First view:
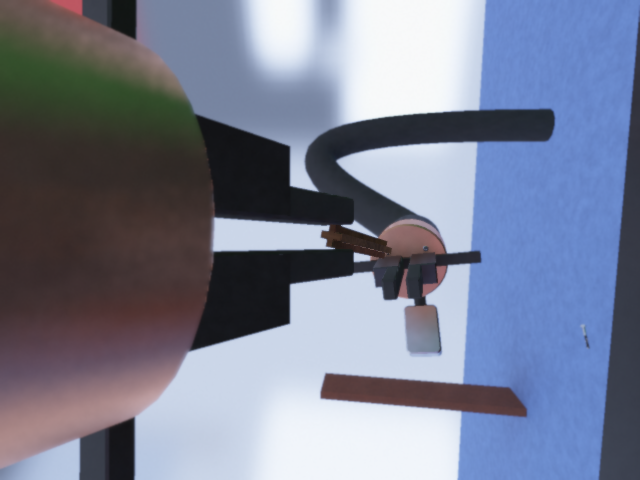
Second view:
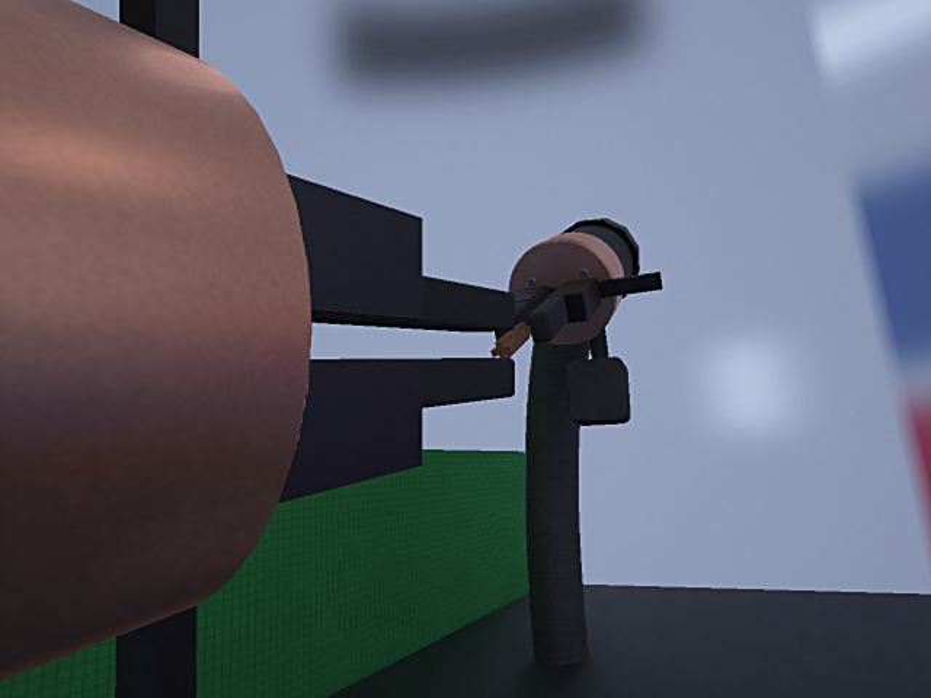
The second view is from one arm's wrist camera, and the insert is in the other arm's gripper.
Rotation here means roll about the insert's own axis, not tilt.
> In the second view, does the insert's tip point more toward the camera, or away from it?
toward

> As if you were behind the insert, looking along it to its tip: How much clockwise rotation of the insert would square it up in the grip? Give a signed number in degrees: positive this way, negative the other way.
-9

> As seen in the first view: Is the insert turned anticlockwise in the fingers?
no

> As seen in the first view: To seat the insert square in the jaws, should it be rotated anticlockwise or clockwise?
anticlockwise
